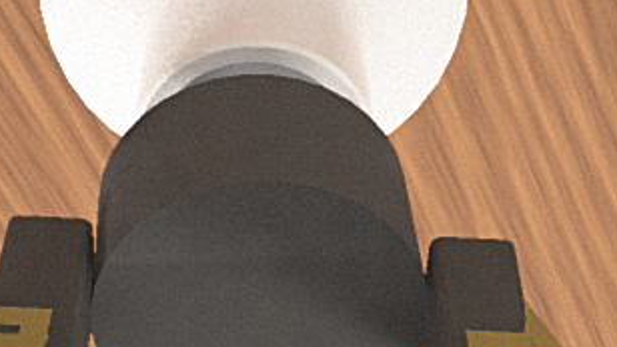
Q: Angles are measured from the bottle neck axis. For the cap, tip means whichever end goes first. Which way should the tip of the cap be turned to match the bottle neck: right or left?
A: Right
